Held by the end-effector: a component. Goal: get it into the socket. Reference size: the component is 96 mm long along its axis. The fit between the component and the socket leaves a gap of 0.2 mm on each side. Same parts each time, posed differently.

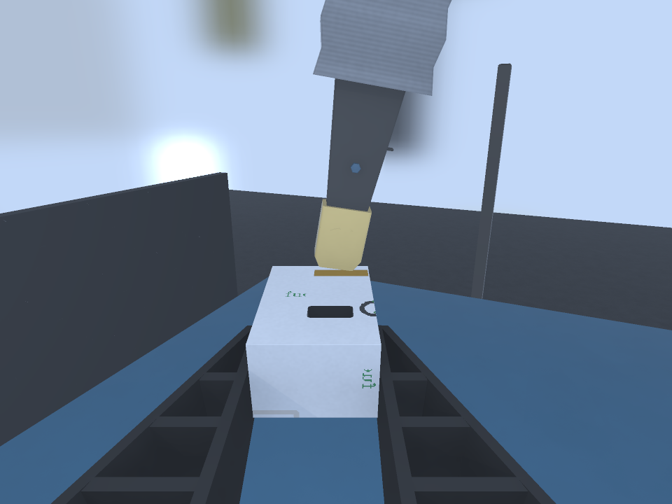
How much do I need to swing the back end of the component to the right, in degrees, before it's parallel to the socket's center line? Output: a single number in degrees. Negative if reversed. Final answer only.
-10

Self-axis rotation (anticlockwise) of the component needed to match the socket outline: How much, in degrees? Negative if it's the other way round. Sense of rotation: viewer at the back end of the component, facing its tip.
-3

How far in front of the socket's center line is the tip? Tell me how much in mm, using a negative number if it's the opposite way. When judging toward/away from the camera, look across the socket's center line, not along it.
-0.9

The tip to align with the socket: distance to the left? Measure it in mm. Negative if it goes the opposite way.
1.0

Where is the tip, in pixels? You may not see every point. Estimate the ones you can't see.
[335, 265]

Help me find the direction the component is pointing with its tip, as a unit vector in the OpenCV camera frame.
[-0.17, 0.89, 0.42]

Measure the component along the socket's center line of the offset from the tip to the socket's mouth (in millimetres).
9.4

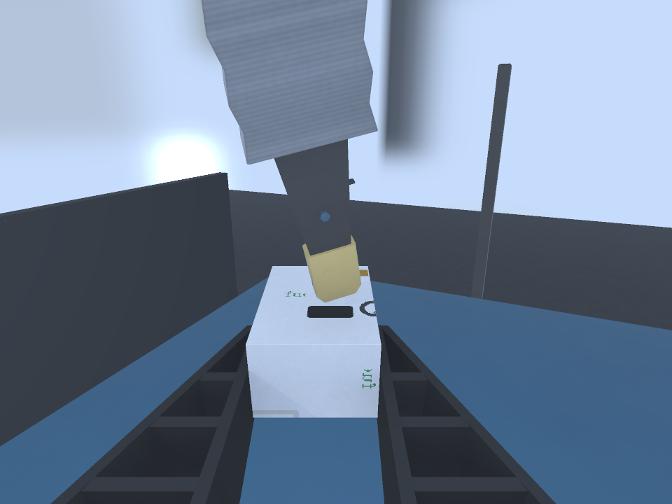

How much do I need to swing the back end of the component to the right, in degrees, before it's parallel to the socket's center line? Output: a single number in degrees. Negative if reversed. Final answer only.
8

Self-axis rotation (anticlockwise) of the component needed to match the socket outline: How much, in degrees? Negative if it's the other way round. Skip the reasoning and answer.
-15

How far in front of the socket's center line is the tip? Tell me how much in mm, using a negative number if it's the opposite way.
0.6

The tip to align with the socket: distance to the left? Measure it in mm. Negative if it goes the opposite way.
1.5

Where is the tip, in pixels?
[338, 292]

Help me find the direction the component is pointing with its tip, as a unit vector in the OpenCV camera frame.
[0.14, 0.75, 0.64]

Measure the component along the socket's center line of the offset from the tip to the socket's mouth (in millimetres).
4.5

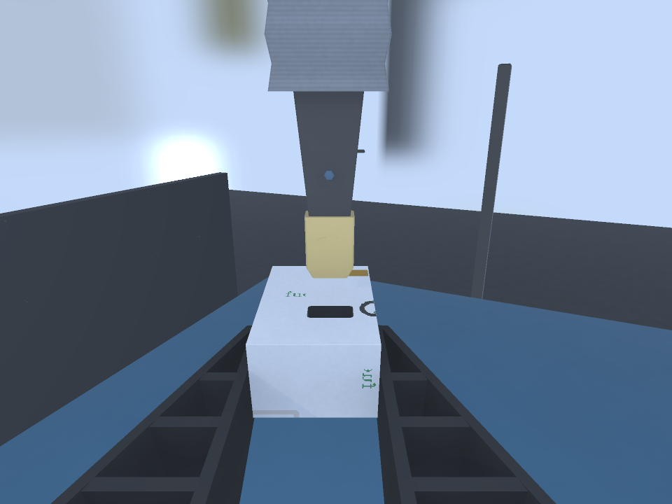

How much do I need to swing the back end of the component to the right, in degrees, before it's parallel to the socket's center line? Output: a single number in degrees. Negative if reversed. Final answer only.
0

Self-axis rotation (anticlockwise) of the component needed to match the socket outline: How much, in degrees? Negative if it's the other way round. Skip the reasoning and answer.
0

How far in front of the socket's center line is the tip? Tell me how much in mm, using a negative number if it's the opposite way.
0.0

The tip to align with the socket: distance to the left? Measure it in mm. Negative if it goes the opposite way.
0.0

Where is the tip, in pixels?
[330, 274]

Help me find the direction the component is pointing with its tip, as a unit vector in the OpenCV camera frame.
[0.00, 0.92, 0.39]

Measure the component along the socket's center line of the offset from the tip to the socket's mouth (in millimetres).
7.9

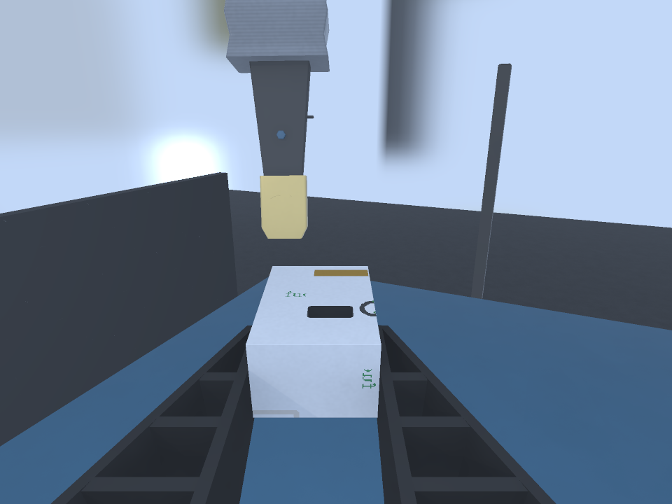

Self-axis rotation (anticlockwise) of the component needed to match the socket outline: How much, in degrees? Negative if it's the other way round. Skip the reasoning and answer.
0

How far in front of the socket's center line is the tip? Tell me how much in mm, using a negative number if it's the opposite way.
-6.2

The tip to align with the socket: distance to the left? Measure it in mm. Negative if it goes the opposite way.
-8.1

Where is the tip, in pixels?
[285, 237]

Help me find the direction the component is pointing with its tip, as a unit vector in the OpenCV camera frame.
[0.01, 0.99, 0.14]

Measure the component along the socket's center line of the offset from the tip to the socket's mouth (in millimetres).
13.0

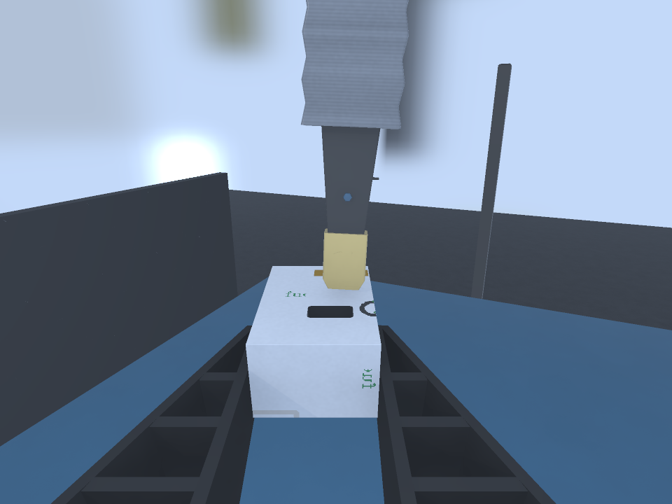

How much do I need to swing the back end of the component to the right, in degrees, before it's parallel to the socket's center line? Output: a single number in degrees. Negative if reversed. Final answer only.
-2

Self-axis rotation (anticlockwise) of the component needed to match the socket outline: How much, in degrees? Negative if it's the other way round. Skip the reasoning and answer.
3

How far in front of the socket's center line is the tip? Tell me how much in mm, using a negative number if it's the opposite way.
-7.0

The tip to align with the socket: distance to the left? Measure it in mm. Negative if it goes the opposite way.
2.6

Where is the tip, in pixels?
[343, 286]

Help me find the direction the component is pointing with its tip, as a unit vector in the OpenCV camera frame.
[-0.04, 0.96, 0.28]

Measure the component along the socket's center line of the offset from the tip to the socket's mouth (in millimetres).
1.7

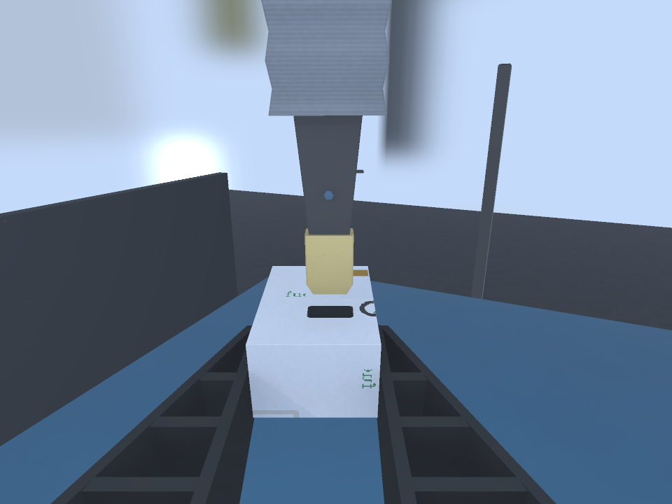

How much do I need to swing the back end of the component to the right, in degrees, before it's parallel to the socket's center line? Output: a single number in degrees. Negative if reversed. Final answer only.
0

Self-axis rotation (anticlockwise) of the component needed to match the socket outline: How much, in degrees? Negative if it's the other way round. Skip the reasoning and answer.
0

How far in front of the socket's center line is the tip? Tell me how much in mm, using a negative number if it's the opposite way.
0.1

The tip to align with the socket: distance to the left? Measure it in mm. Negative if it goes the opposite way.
0.0

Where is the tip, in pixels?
[329, 290]

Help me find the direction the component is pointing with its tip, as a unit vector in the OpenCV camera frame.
[0.00, 0.92, 0.39]

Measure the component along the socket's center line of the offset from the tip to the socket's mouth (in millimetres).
4.6

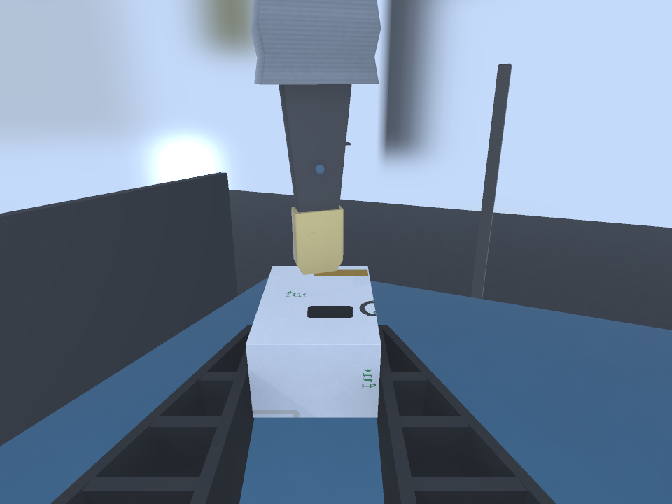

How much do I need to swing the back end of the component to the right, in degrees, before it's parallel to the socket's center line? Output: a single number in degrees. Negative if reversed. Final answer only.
0

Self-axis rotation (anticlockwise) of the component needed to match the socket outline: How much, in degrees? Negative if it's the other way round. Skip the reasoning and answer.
-17

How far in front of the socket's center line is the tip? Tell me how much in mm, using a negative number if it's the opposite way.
-0.2

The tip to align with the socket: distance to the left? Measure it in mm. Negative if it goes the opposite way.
-2.1

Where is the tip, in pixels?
[318, 269]

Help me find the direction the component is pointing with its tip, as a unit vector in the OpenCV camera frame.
[0.00, 0.92, 0.39]

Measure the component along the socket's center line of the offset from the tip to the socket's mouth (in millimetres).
8.9

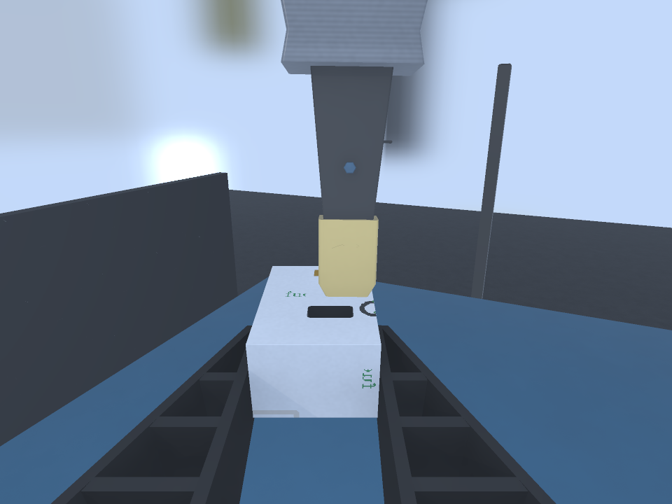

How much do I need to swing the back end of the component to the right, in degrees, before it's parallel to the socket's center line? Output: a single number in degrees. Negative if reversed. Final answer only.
-1

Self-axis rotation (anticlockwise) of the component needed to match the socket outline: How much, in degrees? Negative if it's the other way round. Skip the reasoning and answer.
0

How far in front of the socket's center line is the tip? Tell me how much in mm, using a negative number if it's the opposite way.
12.8

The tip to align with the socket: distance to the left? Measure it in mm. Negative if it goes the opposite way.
2.8

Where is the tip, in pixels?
[346, 293]

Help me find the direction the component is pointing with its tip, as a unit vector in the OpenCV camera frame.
[-0.01, 0.97, 0.26]

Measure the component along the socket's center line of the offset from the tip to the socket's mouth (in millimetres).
11.0
